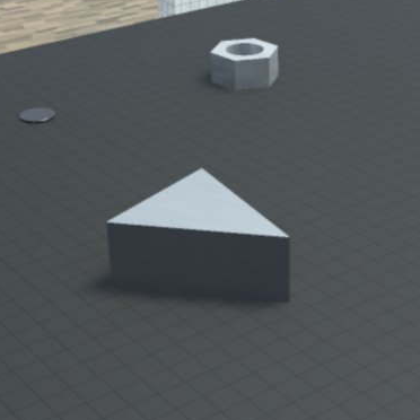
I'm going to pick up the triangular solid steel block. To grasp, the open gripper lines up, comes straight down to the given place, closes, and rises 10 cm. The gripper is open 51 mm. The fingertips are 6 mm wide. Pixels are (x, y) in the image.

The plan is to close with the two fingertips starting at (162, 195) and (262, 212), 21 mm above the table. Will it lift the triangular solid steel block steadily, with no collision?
No
